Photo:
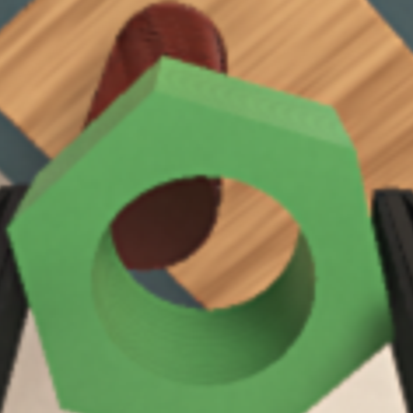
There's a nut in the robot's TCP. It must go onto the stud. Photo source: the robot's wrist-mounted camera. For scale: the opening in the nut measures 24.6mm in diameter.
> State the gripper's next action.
Tilt the nut's tail end 9° further from the camera, pivoting on its leading end. Move the nut 9 mm to the left and 7 mm further from the camera. Then push it straight on.
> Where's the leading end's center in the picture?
(204, 220)
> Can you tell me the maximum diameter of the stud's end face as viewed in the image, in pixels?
150 px
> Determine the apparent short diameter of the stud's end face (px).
132 px
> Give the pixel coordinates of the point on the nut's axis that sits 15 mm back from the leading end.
(203, 264)
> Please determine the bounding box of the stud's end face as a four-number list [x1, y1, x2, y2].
[66, 135, 214, 269]
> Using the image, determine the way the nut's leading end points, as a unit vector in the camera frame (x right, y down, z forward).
[0.02, -0.21, 0.98]
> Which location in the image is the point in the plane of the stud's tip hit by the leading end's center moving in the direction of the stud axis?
(207, 172)
